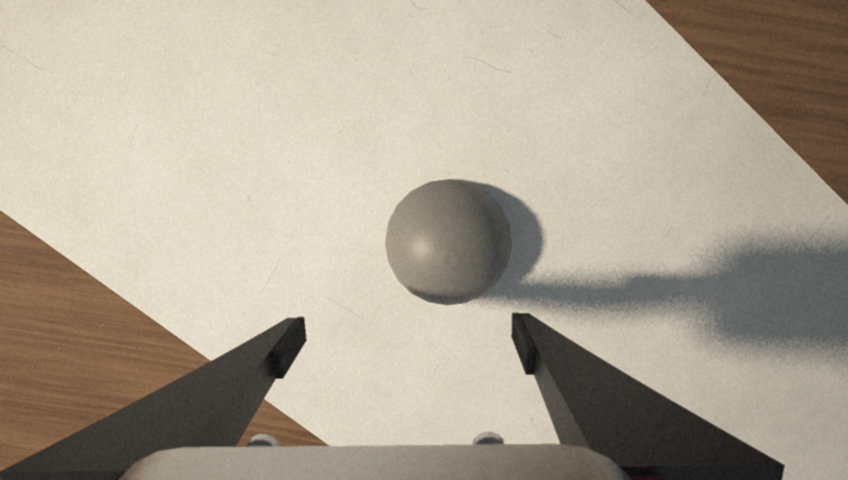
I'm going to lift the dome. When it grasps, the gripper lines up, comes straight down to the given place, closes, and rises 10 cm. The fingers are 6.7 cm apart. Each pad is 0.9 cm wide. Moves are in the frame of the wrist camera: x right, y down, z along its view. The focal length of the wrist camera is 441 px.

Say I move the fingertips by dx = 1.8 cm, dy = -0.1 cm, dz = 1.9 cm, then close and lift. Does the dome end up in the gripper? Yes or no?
No

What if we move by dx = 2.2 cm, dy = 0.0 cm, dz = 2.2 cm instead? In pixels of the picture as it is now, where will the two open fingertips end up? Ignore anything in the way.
(378, 316) and (557, 313)

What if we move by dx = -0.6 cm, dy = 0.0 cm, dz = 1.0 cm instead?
(297, 322) and (488, 319)

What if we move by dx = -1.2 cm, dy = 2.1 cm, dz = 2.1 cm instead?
(288, 372) and (467, 369)

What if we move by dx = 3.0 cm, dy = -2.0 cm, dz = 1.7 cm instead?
(400, 263) and (584, 259)
